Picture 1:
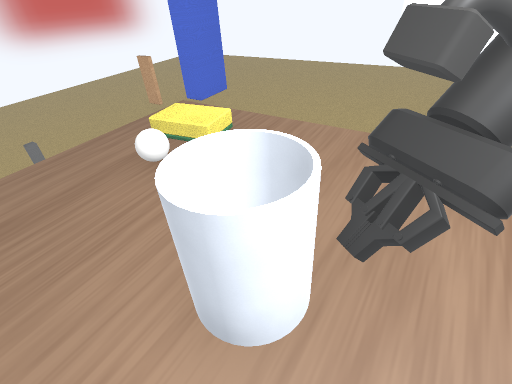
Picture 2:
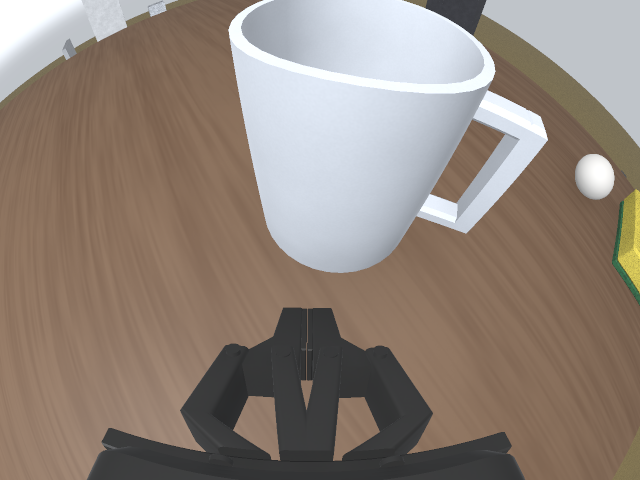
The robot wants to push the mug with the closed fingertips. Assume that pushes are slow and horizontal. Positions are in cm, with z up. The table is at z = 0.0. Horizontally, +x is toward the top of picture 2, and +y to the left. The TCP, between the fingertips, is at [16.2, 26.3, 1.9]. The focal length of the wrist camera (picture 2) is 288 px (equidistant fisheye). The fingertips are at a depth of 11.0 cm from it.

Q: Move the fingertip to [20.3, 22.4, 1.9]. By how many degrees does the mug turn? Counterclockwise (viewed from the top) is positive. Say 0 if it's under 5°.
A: 18

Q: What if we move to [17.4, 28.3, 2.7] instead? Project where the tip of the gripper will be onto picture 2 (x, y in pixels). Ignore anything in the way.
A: [253, 287]
